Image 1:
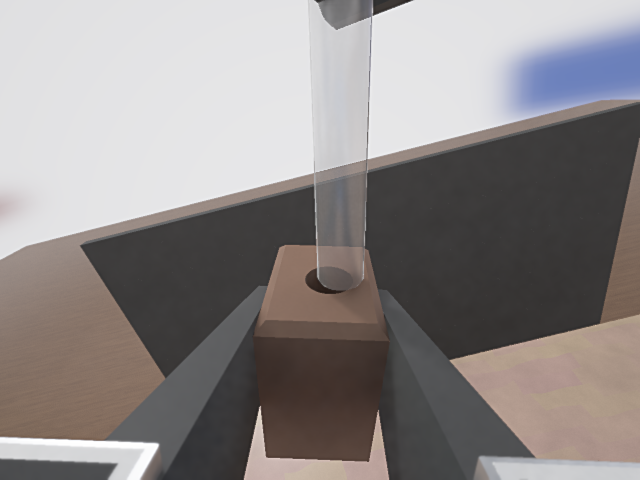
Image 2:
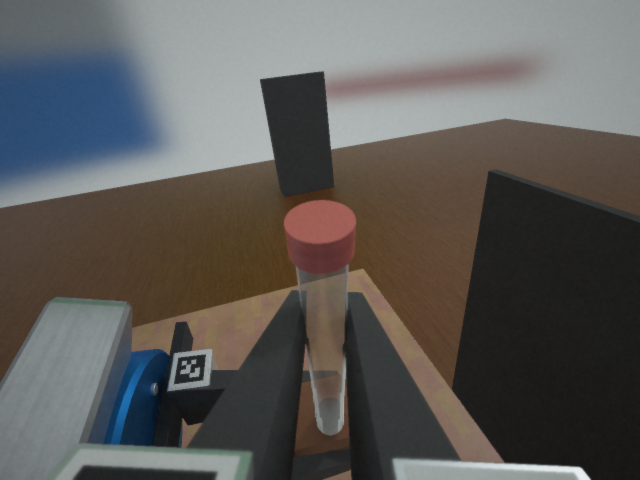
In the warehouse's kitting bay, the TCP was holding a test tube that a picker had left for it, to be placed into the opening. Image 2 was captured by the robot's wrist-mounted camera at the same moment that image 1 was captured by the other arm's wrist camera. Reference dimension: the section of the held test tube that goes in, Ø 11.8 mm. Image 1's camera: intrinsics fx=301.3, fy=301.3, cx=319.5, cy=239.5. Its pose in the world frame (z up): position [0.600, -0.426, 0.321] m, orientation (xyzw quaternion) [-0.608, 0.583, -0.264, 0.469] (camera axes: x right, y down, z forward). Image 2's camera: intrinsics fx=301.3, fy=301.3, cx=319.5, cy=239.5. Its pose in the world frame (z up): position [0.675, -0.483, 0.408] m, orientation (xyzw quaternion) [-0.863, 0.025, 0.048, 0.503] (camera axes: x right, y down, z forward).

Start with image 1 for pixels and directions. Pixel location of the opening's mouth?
[329, 279]
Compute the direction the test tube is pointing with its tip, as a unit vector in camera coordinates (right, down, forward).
[0.03, 0.91, 0.40]
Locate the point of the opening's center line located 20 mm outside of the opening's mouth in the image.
[331, 207]
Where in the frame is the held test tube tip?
[340, 279]
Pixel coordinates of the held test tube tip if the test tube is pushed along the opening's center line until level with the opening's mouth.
[340, 280]
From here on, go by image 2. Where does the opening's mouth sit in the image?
[330, 412]
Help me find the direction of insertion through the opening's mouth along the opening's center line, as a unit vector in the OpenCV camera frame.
[0.09, 0.72, 0.69]
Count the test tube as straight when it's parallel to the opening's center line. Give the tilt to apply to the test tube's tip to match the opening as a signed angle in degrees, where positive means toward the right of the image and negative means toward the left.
+3.5°
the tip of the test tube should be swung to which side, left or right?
right
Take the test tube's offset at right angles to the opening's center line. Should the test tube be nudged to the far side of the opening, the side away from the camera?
Yes
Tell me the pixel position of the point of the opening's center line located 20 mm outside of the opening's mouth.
[326, 396]
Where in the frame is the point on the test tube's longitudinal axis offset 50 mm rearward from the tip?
[327, 361]
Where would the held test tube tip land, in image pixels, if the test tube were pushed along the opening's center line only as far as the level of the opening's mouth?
[330, 420]
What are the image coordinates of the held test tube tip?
[330, 420]
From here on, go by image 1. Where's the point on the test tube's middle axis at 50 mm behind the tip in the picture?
[340, 54]
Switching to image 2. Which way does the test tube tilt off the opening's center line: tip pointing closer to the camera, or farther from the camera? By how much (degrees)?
Closer, 2.8°
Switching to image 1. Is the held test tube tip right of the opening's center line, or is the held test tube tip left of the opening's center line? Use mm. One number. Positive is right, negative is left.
3
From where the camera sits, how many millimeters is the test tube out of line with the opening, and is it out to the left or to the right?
3 mm, to the right
